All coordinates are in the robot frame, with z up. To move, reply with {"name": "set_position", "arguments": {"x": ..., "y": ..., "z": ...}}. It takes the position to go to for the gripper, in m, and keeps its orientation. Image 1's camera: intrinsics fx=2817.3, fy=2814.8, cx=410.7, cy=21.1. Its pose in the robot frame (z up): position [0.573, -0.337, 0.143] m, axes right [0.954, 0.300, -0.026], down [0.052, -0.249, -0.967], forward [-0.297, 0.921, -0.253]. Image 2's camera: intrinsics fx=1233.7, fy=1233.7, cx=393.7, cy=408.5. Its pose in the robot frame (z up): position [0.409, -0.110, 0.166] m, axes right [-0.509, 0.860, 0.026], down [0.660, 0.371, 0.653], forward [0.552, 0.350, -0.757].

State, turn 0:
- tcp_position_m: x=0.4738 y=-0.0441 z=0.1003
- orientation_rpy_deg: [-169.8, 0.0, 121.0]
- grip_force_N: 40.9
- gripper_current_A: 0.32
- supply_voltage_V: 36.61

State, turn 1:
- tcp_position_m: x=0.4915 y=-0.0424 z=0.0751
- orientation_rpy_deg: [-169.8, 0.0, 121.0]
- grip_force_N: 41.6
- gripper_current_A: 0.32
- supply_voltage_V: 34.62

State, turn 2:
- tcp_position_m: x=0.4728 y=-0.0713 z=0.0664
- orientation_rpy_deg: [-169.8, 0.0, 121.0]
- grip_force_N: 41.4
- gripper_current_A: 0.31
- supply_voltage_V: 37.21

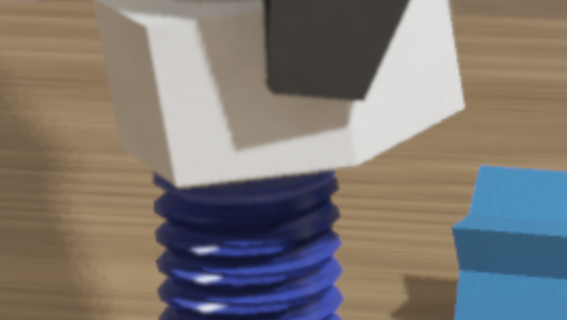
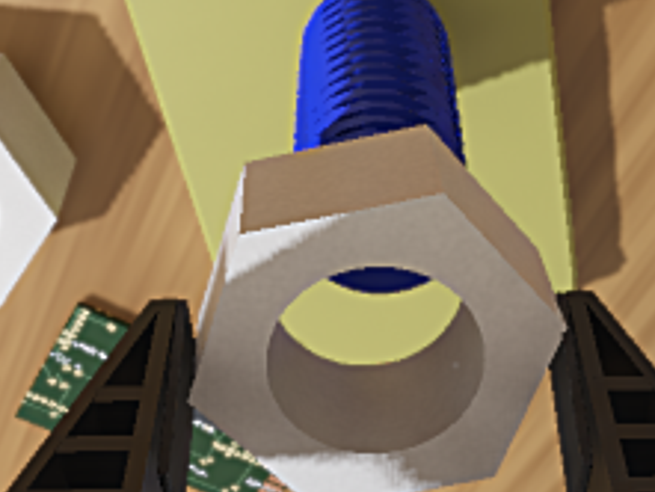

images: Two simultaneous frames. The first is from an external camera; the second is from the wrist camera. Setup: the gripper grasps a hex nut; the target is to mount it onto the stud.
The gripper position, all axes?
x=0.4728 y=-0.0713 z=0.0664
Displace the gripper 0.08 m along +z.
{"name": "set_position", "arguments": {"x": 0.4728, "y": -0.0713, "z": 0.1464}}
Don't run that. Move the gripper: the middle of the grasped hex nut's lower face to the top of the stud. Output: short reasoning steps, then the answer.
Now at x=0.4728 y=-0.0713 z=0.0664
Move by x=-0.0050 y=-0.0011 z=-0.0036
x: 0.4728 - 0.0050 = 0.4678
y: -0.0713 - 0.0011 = -0.0724
z: 0.0664 - 0.0036 = 0.0628
=> {"name": "set_position", "arguments": {"x": 0.4678, "y": -0.0724, "z": 0.0628}}
